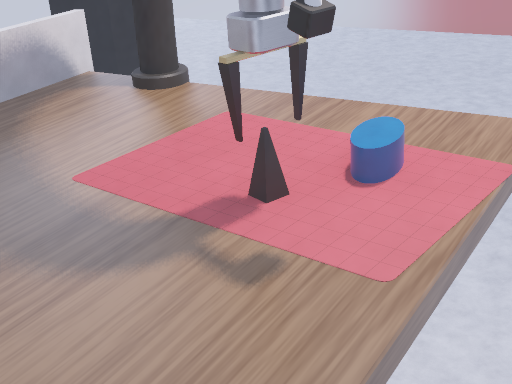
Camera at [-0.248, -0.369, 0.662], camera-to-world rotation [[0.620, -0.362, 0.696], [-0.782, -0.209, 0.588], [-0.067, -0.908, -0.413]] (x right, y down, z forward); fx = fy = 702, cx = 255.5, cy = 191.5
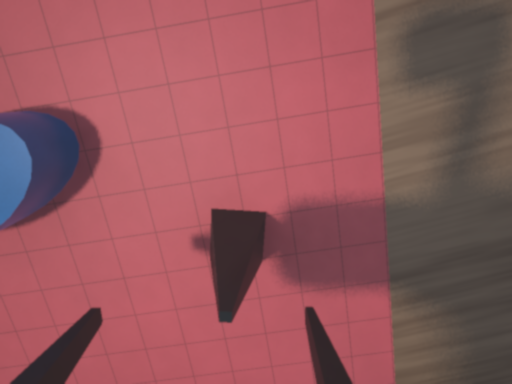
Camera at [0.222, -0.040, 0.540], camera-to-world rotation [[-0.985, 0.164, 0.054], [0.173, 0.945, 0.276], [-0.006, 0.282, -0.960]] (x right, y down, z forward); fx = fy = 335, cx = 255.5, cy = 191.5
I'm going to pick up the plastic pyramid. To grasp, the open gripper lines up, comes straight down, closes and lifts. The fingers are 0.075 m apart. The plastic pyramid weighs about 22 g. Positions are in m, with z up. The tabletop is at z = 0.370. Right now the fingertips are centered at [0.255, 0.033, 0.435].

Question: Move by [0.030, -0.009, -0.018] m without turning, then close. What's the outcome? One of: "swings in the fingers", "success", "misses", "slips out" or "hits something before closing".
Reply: hits something before closing
